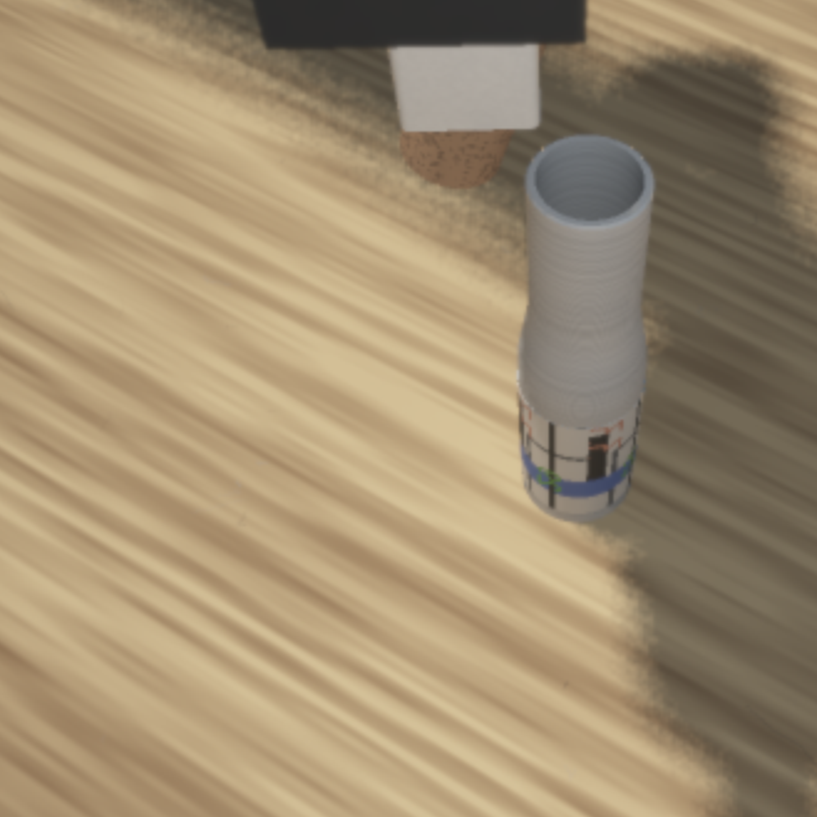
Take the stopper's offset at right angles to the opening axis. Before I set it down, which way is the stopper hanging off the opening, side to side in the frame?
Left
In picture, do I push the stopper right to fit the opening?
Yes
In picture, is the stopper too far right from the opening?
No
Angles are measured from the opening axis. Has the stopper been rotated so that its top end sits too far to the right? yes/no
yes
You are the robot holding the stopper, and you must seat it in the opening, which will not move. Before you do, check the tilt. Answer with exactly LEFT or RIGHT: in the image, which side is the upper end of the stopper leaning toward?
RIGHT
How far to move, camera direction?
2.8 mm away from the camera.
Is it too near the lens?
Yes
